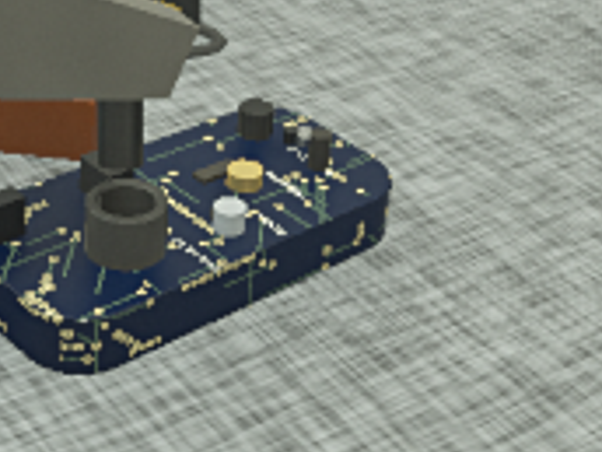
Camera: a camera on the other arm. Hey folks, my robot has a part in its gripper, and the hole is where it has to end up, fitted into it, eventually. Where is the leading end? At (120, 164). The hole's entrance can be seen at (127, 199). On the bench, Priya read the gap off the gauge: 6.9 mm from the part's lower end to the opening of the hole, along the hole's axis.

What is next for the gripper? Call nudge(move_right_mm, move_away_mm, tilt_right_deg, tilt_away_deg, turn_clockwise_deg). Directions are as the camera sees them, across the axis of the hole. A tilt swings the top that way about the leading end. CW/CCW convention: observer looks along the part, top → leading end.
nudge(1.4, -0.8, 1, -18, 0)
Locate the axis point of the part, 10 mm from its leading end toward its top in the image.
(120, 109)
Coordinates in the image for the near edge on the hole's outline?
(126, 215)
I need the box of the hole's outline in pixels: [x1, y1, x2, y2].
[97, 183, 156, 215]
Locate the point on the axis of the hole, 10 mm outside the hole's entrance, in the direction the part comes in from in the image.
(128, 151)
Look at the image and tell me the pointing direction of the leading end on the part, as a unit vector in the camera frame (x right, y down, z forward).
[-0.03, 0.98, 0.20]
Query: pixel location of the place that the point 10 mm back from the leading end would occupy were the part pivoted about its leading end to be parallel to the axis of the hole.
(121, 116)
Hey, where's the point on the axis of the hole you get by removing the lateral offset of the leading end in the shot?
(128, 166)
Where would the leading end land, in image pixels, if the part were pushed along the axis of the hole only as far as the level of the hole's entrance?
(119, 196)
